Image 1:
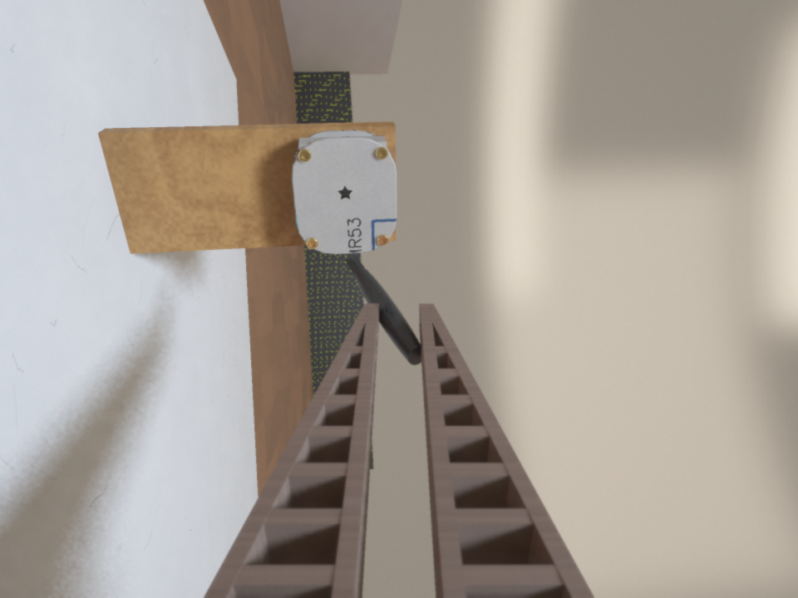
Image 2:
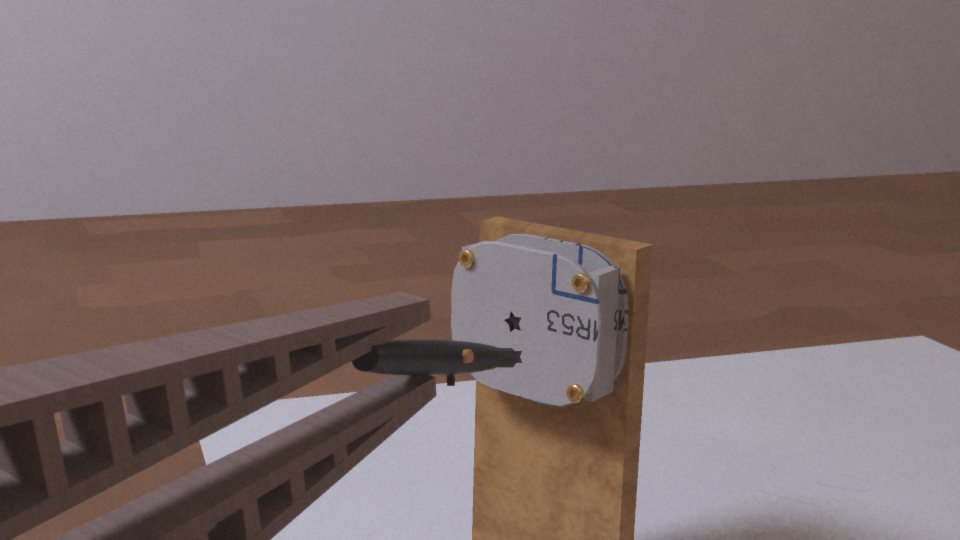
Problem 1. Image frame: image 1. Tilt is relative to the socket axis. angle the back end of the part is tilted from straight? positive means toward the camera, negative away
-6°
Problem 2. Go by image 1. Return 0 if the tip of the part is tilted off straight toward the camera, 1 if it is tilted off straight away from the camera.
0
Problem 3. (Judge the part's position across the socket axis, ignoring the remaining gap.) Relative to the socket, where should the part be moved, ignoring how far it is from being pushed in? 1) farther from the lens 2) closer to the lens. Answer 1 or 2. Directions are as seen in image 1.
2
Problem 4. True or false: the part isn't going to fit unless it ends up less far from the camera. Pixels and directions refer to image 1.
True
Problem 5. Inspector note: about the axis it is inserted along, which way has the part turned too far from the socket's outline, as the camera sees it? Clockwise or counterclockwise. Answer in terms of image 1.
counterclockwise
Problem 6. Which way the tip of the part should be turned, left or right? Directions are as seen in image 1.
It should be turned to the right.
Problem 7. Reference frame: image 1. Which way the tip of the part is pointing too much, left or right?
It points too much to the left.
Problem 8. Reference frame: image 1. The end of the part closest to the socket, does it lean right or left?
It leans left.
